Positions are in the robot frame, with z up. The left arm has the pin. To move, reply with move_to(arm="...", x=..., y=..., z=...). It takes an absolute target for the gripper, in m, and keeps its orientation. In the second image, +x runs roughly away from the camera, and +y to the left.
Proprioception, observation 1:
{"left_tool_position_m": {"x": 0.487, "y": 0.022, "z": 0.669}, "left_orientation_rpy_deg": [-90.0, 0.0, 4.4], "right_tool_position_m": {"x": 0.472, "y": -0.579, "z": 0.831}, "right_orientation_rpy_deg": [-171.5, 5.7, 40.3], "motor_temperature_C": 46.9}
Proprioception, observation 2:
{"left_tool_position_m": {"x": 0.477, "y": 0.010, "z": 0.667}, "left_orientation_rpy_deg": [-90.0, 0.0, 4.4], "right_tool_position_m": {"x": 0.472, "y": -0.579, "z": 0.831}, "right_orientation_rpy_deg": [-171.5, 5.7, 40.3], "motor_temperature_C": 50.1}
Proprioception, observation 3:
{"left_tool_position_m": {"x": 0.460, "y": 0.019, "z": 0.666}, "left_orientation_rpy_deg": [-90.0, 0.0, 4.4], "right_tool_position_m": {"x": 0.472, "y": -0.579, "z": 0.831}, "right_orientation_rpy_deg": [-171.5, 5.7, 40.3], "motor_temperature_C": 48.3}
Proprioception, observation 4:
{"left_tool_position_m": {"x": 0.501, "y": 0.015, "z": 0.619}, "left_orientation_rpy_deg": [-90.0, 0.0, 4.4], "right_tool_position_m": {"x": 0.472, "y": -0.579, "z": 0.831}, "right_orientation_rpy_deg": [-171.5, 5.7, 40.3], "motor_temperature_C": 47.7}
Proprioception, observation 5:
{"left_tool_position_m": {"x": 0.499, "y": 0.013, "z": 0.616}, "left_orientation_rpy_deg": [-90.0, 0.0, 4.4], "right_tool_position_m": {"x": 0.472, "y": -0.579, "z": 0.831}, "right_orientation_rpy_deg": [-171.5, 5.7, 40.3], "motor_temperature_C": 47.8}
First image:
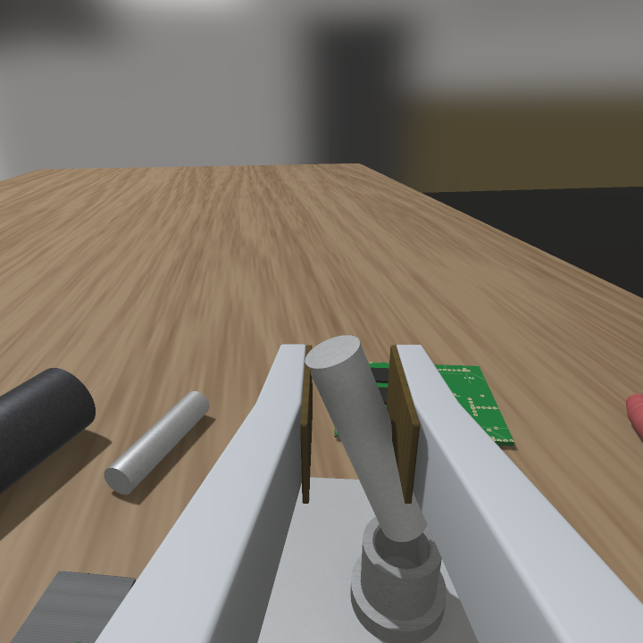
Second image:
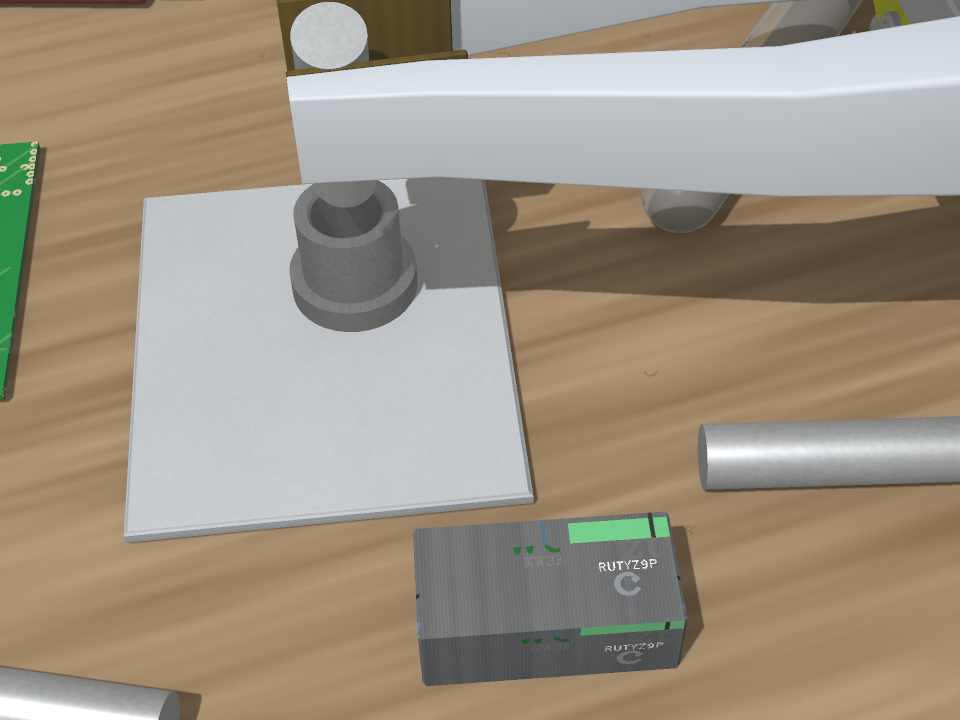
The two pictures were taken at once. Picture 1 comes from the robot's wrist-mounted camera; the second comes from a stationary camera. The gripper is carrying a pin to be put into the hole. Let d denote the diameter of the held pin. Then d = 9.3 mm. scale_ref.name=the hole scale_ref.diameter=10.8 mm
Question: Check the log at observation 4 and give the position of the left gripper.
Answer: {"x": 0.501, "y": 0.015, "z": 0.619}
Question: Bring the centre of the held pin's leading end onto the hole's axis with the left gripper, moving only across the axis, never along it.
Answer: move_to(arm="left", x=0.499, y=0.014, z=0.616)
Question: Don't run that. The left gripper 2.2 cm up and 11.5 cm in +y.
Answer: move_to(arm="left", x=0.499, y=0.128, z=0.638)
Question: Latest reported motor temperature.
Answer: 47.8 C
